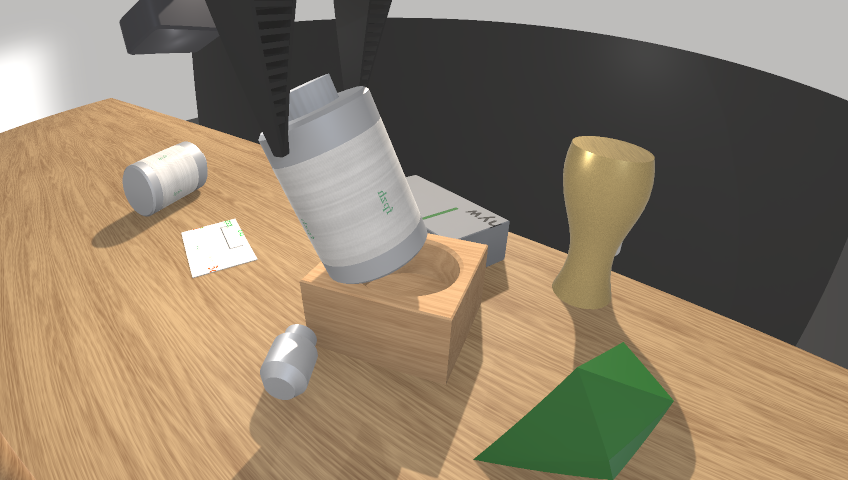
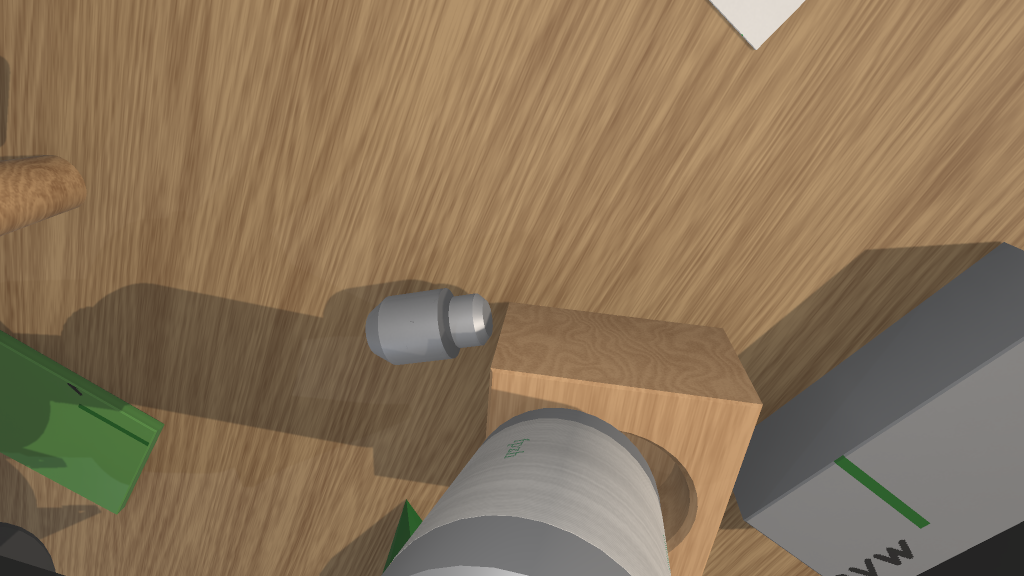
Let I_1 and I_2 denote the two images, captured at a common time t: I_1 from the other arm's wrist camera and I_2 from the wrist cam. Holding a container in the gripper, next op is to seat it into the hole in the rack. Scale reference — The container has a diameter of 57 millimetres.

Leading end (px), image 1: [378, 252]
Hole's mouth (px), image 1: [407, 263]
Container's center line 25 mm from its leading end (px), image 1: [359, 212]
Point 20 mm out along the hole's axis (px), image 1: [408, 231]
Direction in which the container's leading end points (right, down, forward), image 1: [0.34, 0.82, 0.46]
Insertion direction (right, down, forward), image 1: [-0.03, 0.87, 0.49]
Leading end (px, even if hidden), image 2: [560, 499]
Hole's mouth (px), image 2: [597, 504]
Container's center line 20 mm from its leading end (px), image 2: [551, 535]
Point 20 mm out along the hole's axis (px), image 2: [599, 559]
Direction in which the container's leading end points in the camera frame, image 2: [0.22, -0.05, 0.97]
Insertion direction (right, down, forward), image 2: [0.12, -0.42, 0.90]
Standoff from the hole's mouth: 11.3 mm
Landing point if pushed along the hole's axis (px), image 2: [562, 471]
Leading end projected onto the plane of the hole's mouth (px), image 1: [378, 270]
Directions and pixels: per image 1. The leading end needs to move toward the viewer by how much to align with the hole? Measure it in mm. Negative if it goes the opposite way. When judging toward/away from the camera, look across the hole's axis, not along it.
-7.2
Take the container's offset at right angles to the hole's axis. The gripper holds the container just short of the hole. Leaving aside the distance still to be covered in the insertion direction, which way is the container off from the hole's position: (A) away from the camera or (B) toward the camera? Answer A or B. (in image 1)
B
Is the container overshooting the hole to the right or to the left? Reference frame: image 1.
left
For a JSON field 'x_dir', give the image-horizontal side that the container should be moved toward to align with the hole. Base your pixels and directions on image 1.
right
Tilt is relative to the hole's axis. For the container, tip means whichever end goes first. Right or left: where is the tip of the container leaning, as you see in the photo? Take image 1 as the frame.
right
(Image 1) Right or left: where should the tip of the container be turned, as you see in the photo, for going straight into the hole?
left
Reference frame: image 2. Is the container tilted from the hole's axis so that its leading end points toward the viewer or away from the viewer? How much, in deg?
21° away
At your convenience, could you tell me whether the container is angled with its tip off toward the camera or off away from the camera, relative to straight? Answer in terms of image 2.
Away
